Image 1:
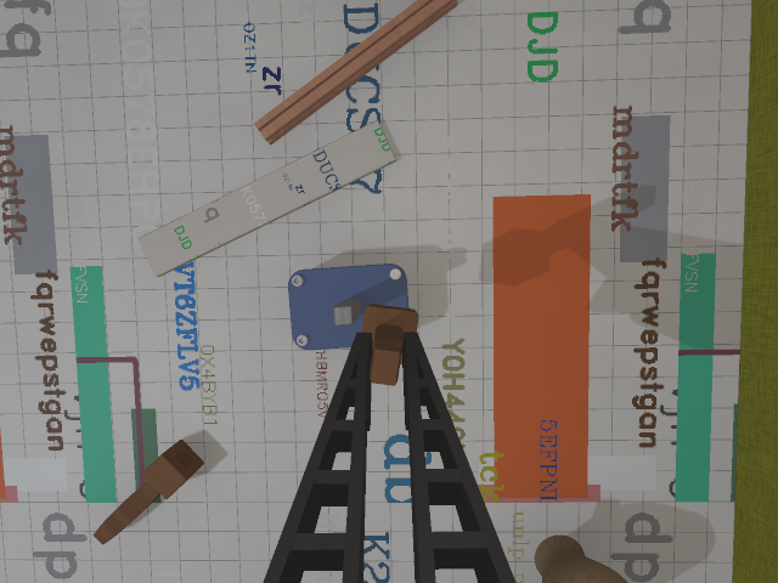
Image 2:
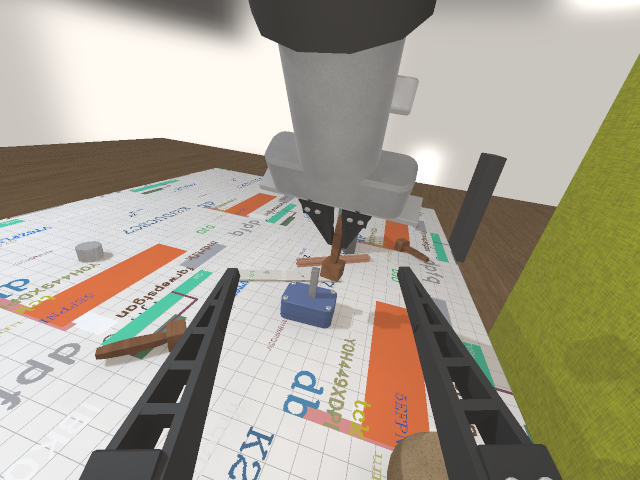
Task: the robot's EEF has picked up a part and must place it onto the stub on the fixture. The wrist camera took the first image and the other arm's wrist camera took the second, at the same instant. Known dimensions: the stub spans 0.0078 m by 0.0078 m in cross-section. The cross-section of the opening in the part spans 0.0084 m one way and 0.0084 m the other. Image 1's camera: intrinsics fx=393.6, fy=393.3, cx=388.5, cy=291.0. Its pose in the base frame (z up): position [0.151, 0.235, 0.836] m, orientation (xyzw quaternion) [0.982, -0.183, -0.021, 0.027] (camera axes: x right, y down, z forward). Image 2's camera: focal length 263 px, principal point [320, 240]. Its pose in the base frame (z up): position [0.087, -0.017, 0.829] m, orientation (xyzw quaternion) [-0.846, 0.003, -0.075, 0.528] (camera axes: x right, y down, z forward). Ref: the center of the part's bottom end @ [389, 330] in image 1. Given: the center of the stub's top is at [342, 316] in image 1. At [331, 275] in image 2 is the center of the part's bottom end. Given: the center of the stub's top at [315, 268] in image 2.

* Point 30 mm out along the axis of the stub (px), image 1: [329, 327]
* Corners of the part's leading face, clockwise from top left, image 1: [368, 303], [416, 309], [410, 357], [362, 351]
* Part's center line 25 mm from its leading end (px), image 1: [388, 339]
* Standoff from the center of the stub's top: 1 mm
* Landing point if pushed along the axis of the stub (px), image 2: [331, 276]
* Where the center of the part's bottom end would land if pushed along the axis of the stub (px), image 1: [389, 330]
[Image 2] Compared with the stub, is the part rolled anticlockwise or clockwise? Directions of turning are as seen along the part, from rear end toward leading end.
Clockwise
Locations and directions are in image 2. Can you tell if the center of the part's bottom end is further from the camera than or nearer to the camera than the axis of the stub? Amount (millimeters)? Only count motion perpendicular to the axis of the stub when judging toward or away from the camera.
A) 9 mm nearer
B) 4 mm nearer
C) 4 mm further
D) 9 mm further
A
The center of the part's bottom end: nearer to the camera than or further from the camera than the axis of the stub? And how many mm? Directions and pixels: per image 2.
9 mm nearer
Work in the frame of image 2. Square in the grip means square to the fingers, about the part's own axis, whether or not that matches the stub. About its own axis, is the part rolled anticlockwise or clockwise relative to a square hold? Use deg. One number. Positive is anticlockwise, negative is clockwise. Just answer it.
-8
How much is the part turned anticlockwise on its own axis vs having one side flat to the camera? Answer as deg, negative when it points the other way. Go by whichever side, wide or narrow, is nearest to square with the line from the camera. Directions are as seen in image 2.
-16
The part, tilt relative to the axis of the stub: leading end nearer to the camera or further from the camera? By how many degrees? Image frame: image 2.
2° nearer
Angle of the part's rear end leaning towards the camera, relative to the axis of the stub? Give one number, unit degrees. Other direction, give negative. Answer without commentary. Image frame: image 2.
-2
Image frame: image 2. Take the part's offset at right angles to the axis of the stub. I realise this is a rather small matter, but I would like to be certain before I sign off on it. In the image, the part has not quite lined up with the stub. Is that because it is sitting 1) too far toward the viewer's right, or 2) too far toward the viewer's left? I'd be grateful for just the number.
1
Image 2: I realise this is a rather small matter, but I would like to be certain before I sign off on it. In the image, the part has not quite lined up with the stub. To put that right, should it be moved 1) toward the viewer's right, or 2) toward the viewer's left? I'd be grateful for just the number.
2
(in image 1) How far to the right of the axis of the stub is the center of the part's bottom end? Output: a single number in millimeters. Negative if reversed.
+19
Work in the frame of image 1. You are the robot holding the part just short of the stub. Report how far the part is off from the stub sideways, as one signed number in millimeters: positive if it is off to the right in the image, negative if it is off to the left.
+19 mm
